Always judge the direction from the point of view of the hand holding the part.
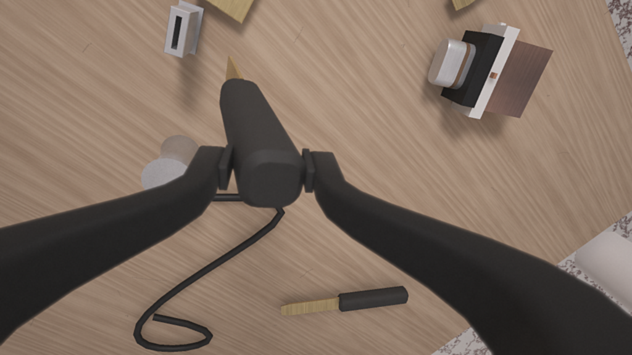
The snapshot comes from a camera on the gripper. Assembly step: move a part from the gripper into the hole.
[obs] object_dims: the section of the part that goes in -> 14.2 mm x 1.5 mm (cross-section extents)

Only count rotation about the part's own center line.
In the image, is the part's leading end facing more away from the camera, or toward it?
Away
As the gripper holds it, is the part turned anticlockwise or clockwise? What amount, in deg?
8° clockwise
